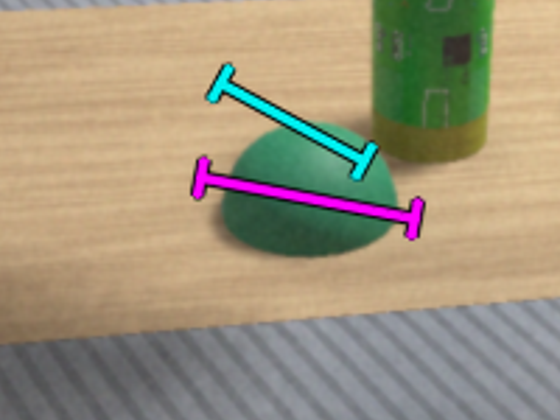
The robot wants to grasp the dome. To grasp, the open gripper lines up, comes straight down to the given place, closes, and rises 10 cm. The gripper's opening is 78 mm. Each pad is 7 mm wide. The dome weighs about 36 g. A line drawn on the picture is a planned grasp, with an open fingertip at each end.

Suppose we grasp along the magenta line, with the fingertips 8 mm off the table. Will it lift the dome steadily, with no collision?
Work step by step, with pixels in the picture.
Open fingertips: (200, 177) and (414, 218)
Way in: clear.
The fingers overlap it by 22 mm from their tips.
Width at the pads: 57 mm
Once gripped, the pads press on it about 20° from head-on.
Weight: about 36 g
Center of mass: (309, 181), 6 mm horizontally from the middle of where it's gripped
The pads can hold that.
Answer: Yes
